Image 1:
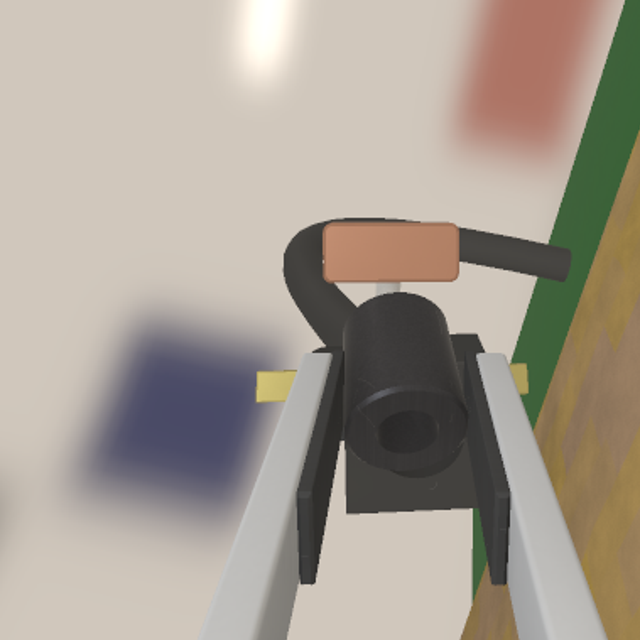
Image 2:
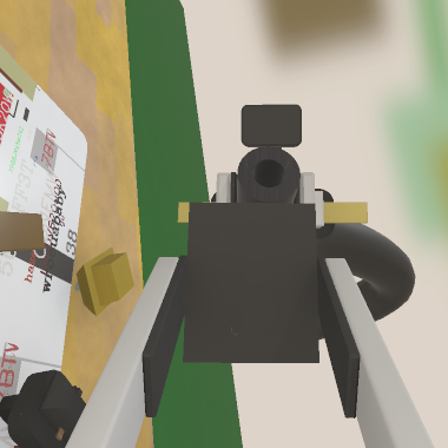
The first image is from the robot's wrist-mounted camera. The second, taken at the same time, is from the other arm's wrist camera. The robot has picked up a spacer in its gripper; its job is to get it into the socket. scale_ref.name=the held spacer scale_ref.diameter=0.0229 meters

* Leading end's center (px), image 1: (395, 333)
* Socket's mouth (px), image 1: (419, 437)
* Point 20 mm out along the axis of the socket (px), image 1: (427, 492)
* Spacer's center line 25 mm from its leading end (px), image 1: (407, 428)
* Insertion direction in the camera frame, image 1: [-0.07, -0.21, 0.98]
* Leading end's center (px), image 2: (269, 173)
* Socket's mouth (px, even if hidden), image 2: (249, 273)
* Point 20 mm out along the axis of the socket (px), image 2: (249, 270)
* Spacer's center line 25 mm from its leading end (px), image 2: (264, 201)
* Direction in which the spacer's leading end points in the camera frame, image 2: [0.04, -0.51, -0.86]
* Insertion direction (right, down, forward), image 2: [0.01, -0.22, -0.98]
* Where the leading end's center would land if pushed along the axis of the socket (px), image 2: (270, 166)
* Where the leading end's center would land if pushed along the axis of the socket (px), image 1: (392, 310)

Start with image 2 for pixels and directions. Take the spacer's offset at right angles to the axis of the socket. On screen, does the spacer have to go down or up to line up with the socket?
Down

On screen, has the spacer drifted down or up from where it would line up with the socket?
Up

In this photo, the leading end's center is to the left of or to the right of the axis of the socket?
Right

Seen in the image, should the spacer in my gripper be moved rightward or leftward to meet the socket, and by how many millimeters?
Leftward, 6.9 mm

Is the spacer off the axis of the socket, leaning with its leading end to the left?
No

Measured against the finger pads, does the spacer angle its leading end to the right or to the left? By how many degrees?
Right, 6 degrees

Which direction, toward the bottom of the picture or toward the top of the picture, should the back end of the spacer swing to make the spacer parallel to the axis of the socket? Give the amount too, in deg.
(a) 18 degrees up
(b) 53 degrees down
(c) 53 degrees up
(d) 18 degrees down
a
